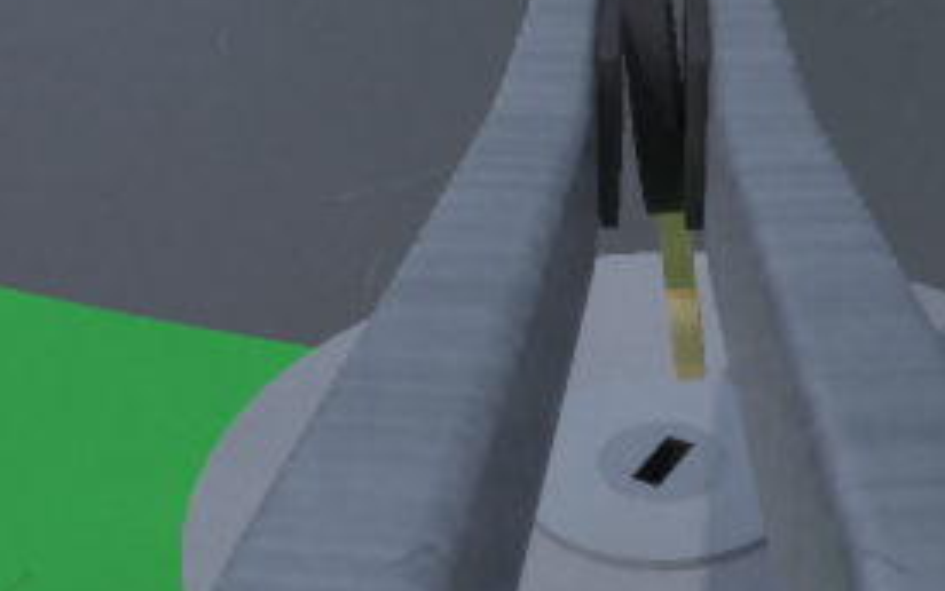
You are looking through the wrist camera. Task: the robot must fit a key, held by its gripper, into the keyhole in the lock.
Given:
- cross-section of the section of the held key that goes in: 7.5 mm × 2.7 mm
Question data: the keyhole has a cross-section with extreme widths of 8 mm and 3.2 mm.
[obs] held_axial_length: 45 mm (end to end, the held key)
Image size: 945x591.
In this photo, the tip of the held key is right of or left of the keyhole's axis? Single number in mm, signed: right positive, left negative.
2.9
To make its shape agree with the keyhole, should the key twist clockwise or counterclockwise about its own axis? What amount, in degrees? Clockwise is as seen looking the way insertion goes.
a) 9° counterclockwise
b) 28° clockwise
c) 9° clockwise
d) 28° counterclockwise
b
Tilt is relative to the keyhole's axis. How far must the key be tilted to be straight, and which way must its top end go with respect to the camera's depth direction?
3 degrees, top end toward the camera
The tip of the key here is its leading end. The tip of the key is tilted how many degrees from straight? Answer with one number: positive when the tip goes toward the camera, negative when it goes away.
+3°
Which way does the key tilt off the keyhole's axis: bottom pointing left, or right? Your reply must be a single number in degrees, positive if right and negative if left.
6
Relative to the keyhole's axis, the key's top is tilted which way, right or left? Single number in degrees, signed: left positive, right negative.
6
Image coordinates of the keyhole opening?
(663, 461)
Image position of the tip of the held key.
(692, 373)
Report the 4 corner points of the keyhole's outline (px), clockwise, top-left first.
(667, 436), (695, 444), (658, 487), (630, 478)
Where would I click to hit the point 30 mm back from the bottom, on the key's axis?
(658, 98)
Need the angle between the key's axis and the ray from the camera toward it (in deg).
58°
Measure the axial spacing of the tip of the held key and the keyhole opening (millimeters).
11.2 mm
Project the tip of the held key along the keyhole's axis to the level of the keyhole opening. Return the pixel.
(692, 460)
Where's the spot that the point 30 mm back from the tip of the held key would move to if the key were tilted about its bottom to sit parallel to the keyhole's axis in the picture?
(691, 104)
